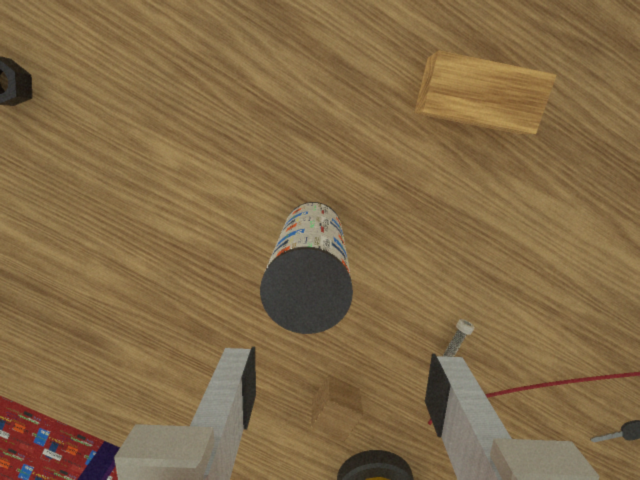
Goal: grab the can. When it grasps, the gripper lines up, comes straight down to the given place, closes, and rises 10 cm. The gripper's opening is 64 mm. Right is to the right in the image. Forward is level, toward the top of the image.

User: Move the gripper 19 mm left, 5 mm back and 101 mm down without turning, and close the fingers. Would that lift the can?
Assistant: Yes
